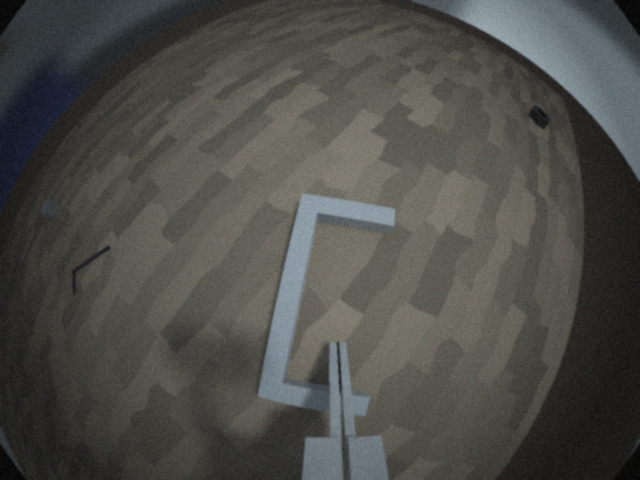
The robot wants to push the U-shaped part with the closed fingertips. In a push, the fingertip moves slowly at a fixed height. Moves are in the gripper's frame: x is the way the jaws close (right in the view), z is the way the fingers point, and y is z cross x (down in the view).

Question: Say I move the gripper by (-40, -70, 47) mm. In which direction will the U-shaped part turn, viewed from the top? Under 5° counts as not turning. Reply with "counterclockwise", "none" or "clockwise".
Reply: counterclockwise
